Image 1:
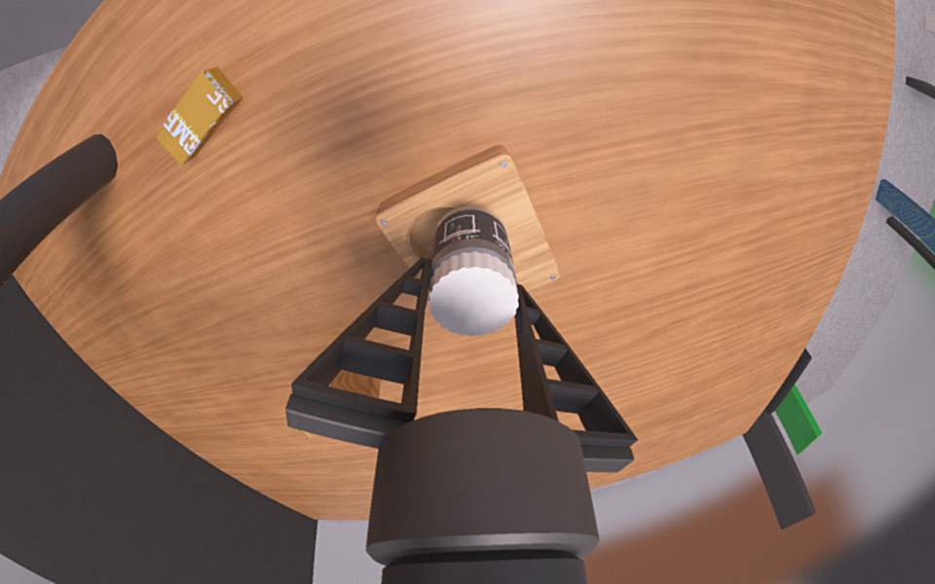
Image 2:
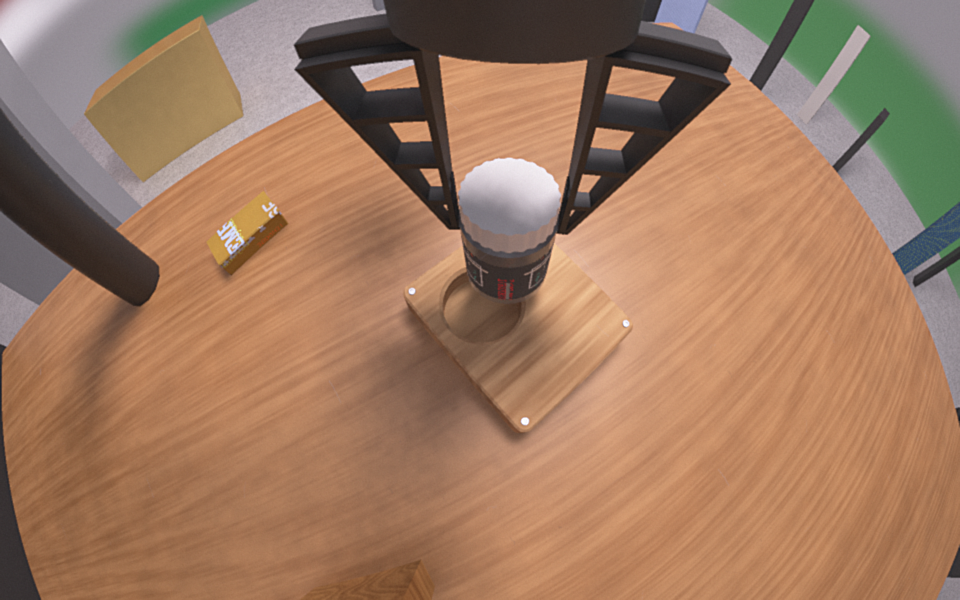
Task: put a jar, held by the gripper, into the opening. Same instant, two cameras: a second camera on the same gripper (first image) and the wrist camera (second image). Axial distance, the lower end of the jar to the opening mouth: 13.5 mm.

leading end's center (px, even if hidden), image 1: (470, 237)
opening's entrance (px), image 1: (443, 240)
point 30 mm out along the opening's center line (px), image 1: (444, 269)
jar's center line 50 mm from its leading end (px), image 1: (472, 289)
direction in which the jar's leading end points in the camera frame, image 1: [-0.01, -0.61, 0.79]
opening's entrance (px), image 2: (482, 302)
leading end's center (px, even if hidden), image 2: (506, 268)
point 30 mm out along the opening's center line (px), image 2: (484, 278)
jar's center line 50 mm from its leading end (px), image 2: (509, 210)
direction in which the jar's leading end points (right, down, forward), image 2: [0.04, 0.41, 0.91]
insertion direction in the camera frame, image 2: [-0.02, 0.38, 0.93]
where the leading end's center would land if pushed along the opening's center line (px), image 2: (504, 279)
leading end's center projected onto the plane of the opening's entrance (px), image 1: (468, 225)

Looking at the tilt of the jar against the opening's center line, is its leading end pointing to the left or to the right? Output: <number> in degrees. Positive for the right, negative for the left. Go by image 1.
3

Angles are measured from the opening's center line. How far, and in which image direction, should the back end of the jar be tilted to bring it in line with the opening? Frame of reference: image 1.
3° to the right

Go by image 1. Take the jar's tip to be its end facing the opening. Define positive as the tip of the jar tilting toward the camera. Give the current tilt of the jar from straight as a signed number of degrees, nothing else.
-3

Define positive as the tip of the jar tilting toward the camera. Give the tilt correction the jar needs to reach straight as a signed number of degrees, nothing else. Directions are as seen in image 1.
3

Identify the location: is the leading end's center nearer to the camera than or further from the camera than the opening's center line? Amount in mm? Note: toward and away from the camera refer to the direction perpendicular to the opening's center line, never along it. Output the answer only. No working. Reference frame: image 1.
nearer, 9 mm

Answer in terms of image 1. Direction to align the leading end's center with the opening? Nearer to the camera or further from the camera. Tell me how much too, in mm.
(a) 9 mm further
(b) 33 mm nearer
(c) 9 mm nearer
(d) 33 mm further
a

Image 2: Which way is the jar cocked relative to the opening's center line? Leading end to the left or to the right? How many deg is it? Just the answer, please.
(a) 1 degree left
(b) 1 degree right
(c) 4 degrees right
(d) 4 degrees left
c
